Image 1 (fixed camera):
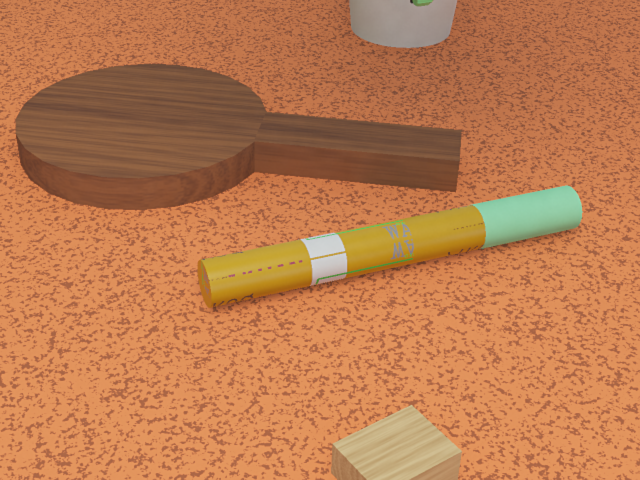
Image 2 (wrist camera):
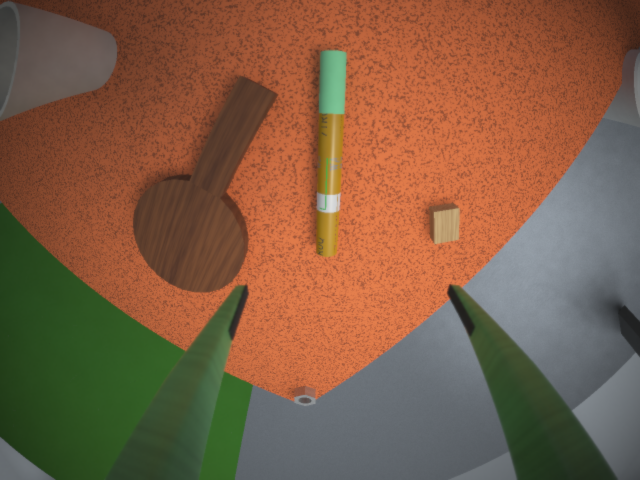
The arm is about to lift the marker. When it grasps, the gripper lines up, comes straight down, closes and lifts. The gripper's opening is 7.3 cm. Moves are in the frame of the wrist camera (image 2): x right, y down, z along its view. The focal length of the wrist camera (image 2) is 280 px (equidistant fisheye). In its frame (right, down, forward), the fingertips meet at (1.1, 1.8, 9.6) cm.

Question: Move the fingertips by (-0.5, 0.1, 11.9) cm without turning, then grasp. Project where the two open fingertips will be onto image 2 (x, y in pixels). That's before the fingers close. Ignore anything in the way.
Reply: (280, 263) and (374, 264)

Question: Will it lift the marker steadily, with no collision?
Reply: No.

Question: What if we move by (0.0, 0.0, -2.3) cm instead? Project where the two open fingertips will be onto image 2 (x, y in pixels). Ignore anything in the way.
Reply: (227, 302) and (479, 300)

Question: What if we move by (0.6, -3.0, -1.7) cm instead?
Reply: (251, 196) and (485, 202)

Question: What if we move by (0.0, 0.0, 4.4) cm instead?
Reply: (269, 273) and (411, 274)

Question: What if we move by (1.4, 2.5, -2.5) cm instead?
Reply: (279, 390) and (507, 371)

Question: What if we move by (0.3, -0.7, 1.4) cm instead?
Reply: (263, 264) and (440, 265)

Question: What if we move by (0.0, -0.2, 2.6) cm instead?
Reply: (262, 274) and (423, 275)

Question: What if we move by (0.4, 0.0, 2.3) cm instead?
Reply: (269, 280) and (433, 280)

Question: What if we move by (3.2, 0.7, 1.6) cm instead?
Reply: (336, 299) and (491, 293)
